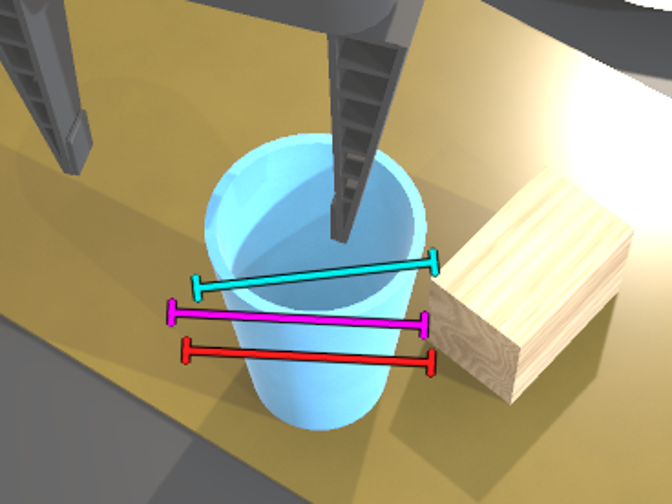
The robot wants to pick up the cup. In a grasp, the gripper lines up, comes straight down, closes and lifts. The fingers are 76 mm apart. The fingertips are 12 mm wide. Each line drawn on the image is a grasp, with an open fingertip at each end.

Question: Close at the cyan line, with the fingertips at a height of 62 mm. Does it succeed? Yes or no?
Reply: Yes
